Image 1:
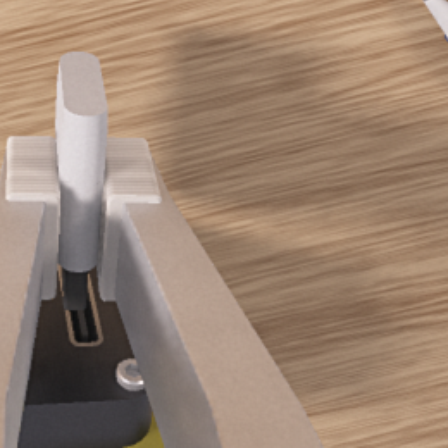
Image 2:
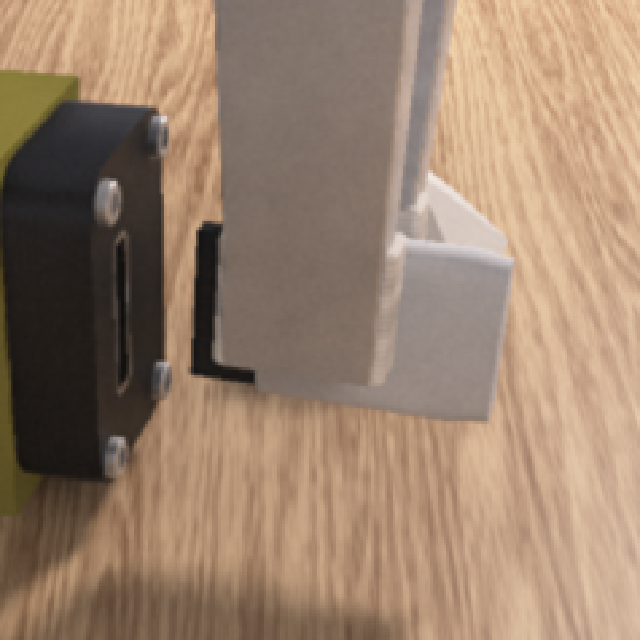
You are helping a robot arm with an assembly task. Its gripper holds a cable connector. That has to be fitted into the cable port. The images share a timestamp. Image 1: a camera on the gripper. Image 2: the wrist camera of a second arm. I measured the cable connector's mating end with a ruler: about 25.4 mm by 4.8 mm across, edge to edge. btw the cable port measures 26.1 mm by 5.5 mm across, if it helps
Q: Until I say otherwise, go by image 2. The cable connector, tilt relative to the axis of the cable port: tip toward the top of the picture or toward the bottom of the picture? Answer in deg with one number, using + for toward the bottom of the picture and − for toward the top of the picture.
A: -1
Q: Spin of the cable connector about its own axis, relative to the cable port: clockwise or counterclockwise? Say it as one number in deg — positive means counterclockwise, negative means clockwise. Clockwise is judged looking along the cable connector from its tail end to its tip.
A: -5
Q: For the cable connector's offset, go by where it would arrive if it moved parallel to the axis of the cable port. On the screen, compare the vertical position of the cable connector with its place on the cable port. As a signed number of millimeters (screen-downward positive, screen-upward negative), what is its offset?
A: -3.7 mm
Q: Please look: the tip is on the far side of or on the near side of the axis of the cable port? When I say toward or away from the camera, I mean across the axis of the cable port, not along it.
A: far side
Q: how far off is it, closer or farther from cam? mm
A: farther, 0.9 mm
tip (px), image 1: (71, 269)
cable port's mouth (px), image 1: (78, 299)
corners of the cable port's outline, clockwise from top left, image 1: (60, 261), (82, 260), (99, 342), (74, 343)
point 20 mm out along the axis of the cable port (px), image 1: (82, 233)
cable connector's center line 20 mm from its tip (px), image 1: (75, 198)
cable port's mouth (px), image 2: (121, 314)
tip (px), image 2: (196, 299)
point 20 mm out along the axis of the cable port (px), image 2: (240, 328)
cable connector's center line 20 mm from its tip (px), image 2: (317, 316)
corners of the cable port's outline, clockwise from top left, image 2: (124, 233), (128, 376), (118, 392), (114, 247)
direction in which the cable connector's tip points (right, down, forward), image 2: [-0.94, -0.19, 0.29]
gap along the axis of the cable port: 12.1 mm
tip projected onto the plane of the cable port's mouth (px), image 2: (126, 291)
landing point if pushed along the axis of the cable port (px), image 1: (69, 309)
